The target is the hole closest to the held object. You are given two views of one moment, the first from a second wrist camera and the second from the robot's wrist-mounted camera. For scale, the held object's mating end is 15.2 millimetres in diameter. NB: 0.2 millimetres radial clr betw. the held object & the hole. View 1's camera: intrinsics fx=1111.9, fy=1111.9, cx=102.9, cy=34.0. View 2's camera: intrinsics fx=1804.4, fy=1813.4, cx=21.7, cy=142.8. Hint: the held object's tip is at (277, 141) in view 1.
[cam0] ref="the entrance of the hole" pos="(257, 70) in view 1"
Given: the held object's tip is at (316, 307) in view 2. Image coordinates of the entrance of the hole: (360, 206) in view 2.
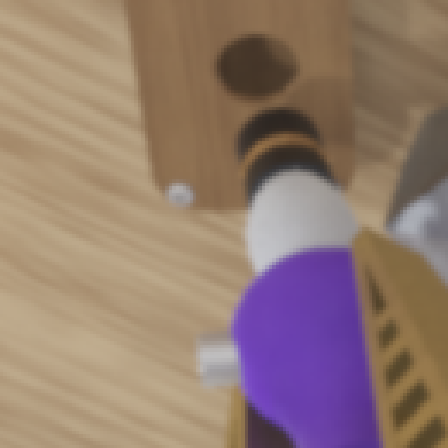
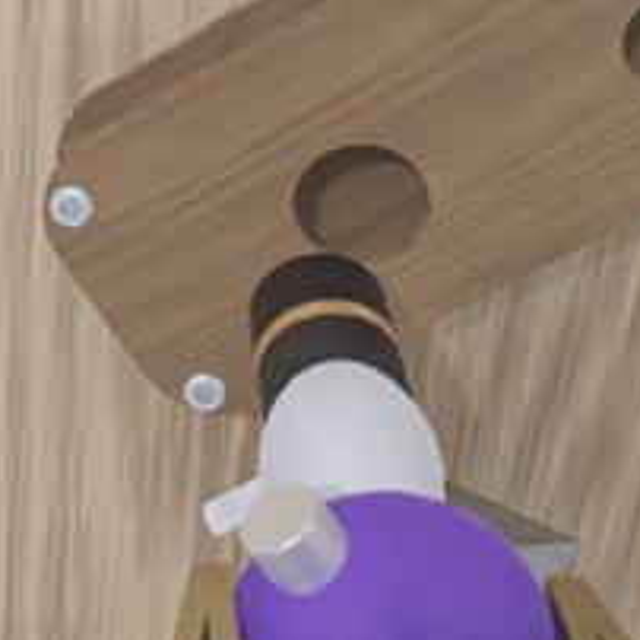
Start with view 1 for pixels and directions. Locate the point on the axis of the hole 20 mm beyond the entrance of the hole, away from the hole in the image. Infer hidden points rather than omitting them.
(256, 134)
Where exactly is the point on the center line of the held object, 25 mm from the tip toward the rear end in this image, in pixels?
(300, 228)
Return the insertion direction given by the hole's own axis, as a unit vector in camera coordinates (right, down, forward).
[0.12, -0.52, 0.84]
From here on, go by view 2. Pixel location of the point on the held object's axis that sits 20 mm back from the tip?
(340, 422)
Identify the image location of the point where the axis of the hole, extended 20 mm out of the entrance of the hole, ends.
(367, 292)
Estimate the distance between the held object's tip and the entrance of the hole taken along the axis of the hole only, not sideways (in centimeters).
1.16
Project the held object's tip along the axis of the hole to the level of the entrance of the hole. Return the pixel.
(315, 257)
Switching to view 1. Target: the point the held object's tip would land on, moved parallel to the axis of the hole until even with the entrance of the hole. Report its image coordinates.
(276, 104)
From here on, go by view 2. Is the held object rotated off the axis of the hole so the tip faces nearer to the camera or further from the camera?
Nearer
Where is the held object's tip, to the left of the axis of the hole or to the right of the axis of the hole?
Left
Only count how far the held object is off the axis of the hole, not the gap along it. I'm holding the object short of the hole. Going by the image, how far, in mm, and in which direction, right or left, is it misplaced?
5.5 mm, left
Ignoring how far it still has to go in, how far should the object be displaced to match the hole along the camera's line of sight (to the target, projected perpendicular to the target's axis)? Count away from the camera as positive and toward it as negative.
-6.4 mm
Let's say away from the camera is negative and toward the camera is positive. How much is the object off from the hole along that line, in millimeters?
-6.4 mm
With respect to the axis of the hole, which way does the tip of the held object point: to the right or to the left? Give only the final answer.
Left
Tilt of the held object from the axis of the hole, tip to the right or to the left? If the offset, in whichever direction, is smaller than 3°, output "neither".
Left
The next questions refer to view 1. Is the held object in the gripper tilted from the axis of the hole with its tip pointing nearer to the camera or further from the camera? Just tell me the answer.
Further
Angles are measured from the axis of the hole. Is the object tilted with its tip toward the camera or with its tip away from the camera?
It's tilted 3° with its tip away from the camera.
